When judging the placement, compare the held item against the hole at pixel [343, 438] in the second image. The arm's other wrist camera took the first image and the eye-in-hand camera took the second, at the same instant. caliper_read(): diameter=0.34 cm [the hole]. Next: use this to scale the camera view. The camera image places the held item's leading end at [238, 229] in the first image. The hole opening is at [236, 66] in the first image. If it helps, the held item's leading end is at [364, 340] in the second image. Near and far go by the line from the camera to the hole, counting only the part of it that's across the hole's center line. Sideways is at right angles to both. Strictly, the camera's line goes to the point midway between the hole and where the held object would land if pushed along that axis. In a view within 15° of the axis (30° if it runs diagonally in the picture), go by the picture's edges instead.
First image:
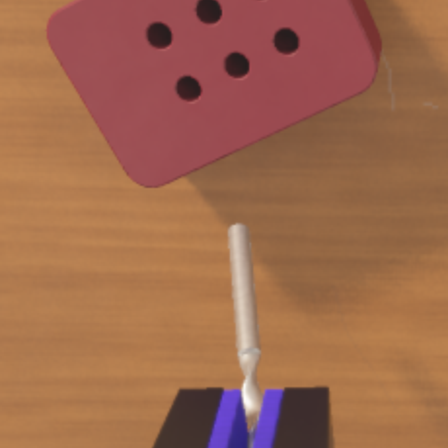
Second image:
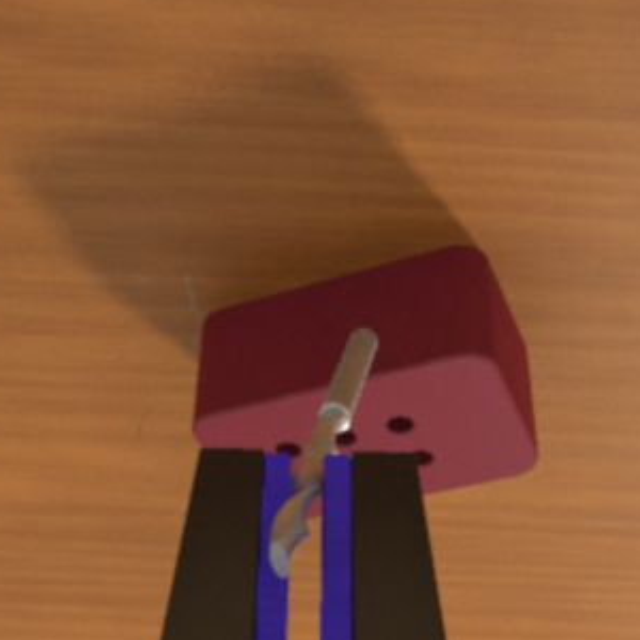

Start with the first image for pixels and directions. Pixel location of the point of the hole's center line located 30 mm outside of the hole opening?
[192, 118]

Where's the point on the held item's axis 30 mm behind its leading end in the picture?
[254, 406]

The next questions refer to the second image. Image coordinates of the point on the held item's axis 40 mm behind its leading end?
[301, 503]

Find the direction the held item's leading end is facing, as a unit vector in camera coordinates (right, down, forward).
[0.19, -0.38, 0.90]

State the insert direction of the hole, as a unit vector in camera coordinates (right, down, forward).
[0.04, -0.79, 0.61]

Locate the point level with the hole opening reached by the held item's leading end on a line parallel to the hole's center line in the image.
[364, 321]

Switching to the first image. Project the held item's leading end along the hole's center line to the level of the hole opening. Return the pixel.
[241, 223]

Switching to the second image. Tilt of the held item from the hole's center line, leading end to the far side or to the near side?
far side

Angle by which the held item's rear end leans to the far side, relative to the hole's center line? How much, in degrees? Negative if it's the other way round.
-29.4

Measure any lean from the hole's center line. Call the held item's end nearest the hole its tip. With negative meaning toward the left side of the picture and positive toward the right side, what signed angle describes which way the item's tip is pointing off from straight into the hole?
+7.8°

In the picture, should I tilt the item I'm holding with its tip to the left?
Yes

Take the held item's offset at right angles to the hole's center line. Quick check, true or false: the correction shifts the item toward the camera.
False

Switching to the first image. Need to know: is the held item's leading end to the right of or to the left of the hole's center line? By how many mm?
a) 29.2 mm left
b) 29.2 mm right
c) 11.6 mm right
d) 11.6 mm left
c

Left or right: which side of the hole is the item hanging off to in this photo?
right
